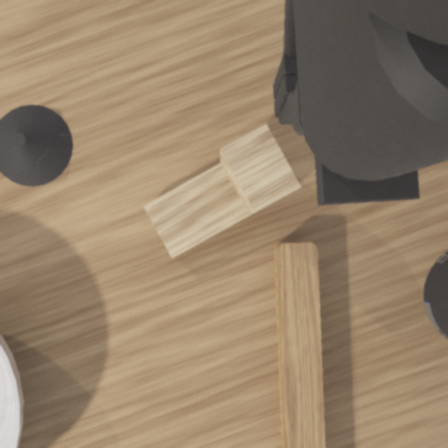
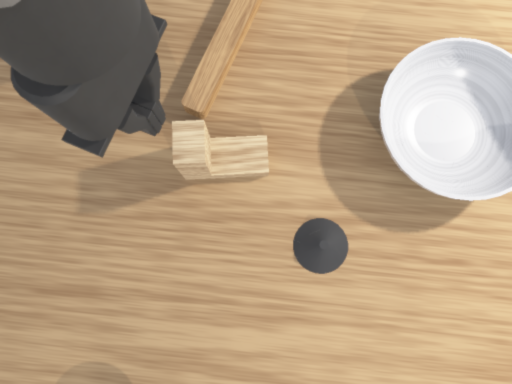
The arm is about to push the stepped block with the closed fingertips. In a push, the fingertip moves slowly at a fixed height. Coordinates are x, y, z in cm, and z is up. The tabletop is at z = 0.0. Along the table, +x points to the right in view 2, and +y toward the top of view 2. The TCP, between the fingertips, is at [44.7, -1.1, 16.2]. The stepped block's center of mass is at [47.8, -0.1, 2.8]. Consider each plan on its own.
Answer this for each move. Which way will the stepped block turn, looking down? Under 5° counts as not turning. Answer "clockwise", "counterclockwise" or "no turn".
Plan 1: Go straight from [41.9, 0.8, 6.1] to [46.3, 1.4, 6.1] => clockwise
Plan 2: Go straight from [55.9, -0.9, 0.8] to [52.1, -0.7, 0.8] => no turn
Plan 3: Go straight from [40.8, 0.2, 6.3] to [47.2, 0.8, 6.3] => clockwise
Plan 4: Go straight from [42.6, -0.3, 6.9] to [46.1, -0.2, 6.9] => no turn
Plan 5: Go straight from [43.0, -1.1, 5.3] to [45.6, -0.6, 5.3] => no turn
